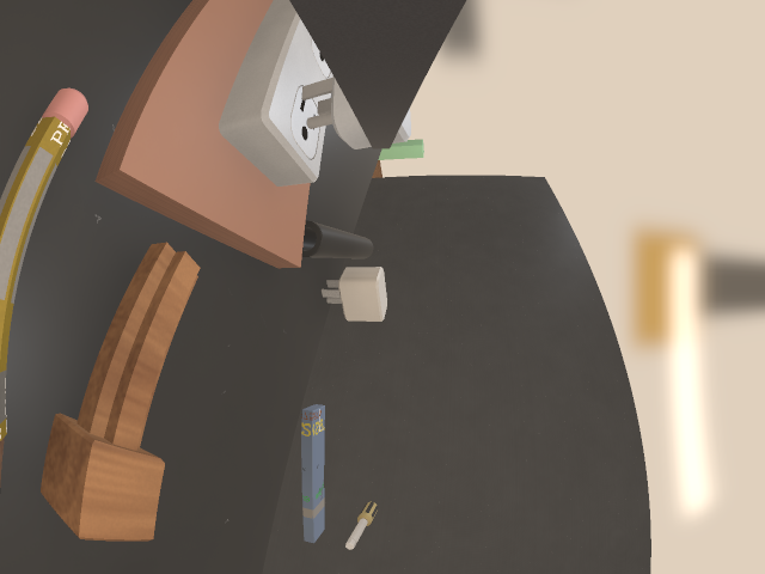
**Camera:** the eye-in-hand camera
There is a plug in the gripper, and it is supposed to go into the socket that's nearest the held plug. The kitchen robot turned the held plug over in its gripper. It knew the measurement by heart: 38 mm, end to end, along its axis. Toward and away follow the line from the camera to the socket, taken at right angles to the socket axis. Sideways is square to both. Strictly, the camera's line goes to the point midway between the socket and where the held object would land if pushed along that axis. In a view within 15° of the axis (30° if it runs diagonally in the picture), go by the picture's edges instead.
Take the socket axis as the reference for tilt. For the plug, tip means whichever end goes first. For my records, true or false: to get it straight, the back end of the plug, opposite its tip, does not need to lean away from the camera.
False
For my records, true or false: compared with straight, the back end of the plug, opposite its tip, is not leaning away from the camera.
True
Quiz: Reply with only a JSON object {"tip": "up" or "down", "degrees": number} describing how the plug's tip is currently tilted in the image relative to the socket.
{"tip": "down", "degrees": 5}
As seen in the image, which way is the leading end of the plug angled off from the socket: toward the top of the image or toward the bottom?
bottom
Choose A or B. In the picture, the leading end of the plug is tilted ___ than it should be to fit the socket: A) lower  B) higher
A
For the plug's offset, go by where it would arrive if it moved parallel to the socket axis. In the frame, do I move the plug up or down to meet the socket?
down
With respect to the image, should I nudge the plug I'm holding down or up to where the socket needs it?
down
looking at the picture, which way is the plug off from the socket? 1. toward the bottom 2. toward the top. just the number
2
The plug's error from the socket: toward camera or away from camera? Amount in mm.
Toward camera, 4.3 mm.
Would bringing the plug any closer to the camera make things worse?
Yes
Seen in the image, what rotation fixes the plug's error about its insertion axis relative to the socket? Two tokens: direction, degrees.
clockwise 10
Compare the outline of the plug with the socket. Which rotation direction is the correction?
Clockwise
